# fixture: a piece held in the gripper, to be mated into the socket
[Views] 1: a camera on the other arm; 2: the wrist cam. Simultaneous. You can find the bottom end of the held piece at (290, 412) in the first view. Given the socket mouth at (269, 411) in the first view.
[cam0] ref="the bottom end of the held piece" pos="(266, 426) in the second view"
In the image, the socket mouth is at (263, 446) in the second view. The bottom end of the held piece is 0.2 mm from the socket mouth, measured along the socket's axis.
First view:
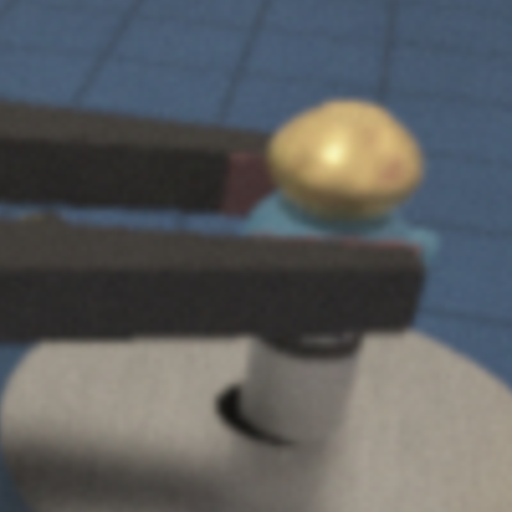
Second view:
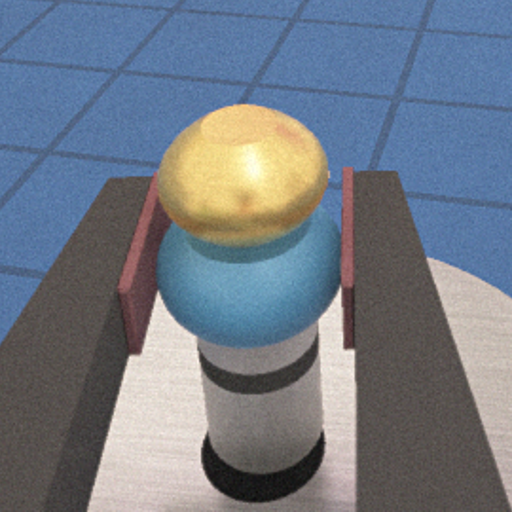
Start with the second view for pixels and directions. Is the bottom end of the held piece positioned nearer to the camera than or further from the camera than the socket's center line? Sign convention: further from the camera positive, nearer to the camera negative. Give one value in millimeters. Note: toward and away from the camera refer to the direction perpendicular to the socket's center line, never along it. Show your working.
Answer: The second view: leading end at (266, 426), socket at (263, 446)
The first view: leading end at (290, 412), socket at (269, 411)
Let g be the gap along the axis, d the offset away from the second view's camera, and s the offset to the right in the second view
s ≈ 0.7 mm
In the second view it looks 2.5 mm out along the axis: 0.63 g + 0.77 d = 2.5
In the first view it looks 3.0 mm across the axis (right is positive): 0.93 d + 0.37 s = 3.0
Solving: g = 0.4 mm, d = 2.9 mm
So: 2.9
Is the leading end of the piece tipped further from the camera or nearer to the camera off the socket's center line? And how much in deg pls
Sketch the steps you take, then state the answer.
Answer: If it were straight, the piece would be seen about 40° from end-on
It's seen about 41° from end-on
Its rear end leans 41 - 40 = 1° further from the camera, so its leading end points nearer to the camera
So: 1° nearer
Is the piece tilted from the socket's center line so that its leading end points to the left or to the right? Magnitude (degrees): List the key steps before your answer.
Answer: Leading end at (266, 426)
30 mm back along its center line: (251, 255)
If it were straight, that would be at (250, 257)
The difference has a component of 0.8 px to the right
At about 8.11 px/mm, that's 0.8 / 8.11 = 0.1 mm
Its rear end leans asin(0.1 / 30) = 0° that way
So: 0°
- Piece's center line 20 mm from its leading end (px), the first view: (314, 302)
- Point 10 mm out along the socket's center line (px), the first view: (280, 358)
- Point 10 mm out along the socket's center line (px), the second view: (258, 393)
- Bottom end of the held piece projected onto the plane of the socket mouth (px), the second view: (266, 427)
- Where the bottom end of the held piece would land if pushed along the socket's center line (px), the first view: (290, 413)
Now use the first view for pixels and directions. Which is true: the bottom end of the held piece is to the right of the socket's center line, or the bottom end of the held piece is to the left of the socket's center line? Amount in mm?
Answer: 3.0 mm right
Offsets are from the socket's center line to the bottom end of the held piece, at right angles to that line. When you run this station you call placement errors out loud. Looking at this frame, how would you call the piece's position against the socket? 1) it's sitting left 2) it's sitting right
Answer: 2
